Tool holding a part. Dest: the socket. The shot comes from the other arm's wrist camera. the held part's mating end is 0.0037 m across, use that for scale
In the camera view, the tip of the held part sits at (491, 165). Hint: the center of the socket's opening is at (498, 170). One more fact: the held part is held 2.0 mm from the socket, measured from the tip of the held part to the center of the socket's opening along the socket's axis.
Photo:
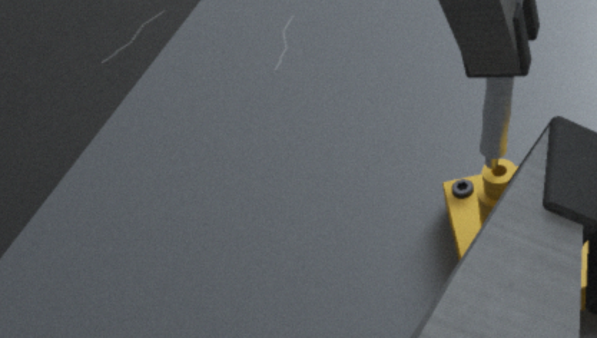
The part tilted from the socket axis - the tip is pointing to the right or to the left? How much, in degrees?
8° left
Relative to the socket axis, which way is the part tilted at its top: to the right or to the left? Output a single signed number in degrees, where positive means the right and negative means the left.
8
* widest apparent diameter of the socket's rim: 16 px
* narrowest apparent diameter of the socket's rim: 11 px
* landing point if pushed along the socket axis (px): (491, 170)
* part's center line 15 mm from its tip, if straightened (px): (487, 124)
